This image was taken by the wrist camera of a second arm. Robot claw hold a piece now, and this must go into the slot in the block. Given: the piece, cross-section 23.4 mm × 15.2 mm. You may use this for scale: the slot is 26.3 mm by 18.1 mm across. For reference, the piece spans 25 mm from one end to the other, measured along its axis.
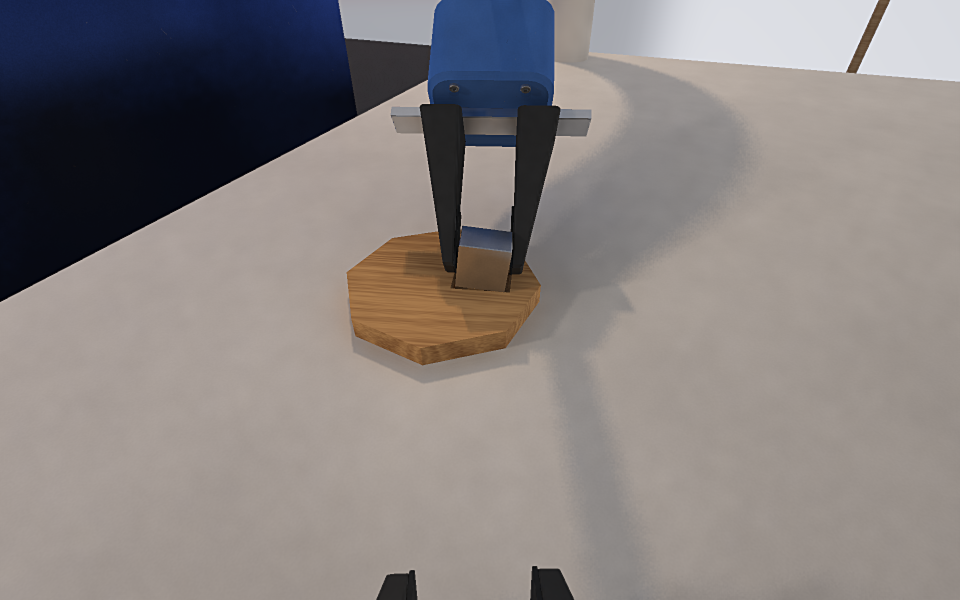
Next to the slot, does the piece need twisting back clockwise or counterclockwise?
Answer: clockwise

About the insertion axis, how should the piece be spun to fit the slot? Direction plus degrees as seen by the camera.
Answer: CW 3°

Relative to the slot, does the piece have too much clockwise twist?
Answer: No.

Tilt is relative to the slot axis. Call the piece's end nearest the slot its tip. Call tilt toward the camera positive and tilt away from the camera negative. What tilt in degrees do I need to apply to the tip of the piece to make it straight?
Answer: +5°

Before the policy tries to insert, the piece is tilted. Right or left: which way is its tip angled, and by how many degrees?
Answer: Left, 6 degrees

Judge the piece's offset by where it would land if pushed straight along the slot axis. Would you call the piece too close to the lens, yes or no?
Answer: Yes

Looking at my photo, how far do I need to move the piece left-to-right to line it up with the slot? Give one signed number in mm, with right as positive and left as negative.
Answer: +0.8 mm

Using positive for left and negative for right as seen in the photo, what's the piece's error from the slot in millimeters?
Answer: +0.8 mm

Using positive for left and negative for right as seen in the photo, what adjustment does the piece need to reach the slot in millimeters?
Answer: -0.8 mm
